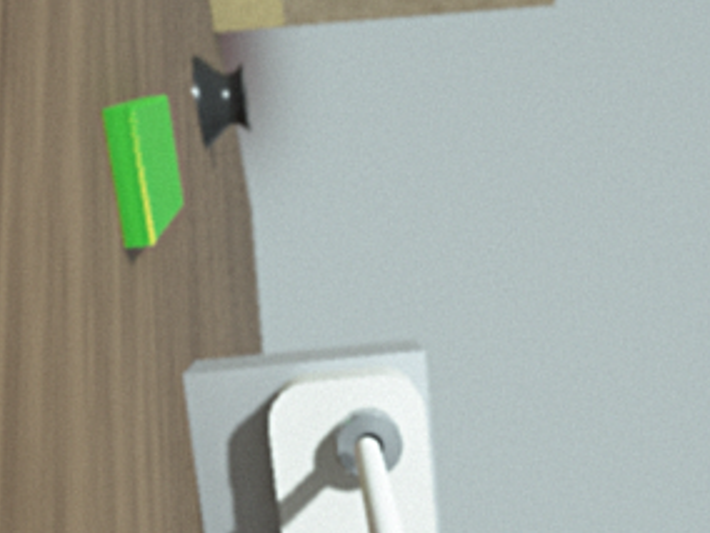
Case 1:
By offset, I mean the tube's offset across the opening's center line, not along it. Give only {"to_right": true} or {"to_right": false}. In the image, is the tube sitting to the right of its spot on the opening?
{"to_right": false}

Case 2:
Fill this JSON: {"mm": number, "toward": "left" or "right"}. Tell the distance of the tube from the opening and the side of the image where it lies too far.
{"mm": 1.1, "toward": "left"}

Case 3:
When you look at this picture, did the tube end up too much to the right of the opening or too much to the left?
left
